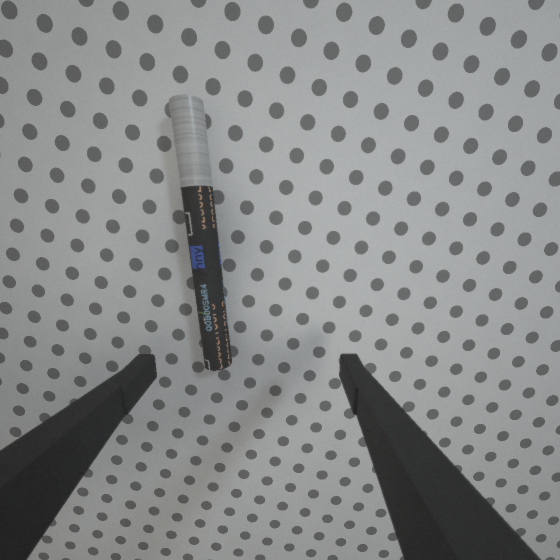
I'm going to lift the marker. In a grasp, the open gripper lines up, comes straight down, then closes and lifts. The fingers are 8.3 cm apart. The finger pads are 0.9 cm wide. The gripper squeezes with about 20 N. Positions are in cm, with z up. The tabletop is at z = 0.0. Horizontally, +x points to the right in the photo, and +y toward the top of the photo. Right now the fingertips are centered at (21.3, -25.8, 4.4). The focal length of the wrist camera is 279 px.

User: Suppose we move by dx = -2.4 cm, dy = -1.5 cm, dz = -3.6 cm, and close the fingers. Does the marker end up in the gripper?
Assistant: Yes.

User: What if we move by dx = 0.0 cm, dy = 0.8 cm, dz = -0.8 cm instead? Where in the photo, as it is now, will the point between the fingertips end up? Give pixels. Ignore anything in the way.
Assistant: (249, 341)

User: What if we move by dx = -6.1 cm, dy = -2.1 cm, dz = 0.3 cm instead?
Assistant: (117, 409)

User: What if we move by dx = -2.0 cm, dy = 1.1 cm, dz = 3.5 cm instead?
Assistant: (171, 390)

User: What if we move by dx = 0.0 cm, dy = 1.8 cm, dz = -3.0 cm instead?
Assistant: (253, 307)

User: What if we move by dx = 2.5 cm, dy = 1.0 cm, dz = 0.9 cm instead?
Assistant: (305, 354)

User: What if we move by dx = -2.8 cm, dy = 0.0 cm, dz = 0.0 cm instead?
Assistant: (185, 365)

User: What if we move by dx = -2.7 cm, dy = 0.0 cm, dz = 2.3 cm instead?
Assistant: (168, 397)

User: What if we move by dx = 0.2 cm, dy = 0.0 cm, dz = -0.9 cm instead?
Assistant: (253, 356)
